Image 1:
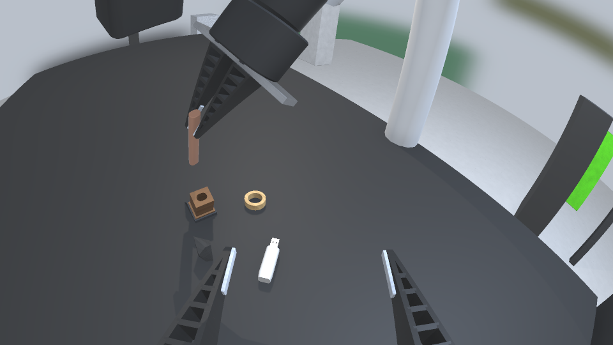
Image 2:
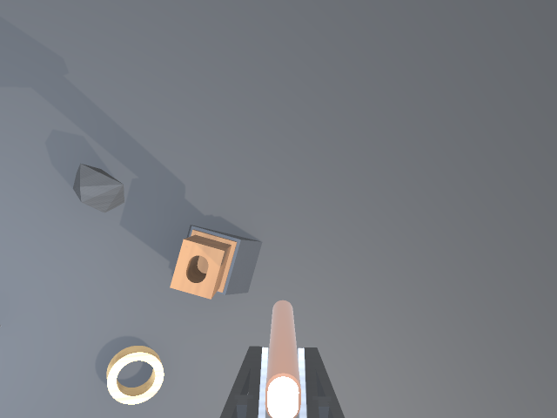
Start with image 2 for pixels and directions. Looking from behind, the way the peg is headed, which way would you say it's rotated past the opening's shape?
Counterclockwise.
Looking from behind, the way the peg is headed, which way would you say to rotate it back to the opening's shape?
Clockwise.
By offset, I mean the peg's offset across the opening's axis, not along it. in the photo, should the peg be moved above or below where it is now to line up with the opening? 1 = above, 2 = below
1
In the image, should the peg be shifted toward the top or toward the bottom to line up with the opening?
Toward the top
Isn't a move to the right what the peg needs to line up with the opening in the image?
No
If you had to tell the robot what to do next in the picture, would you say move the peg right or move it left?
I'd say move it left.
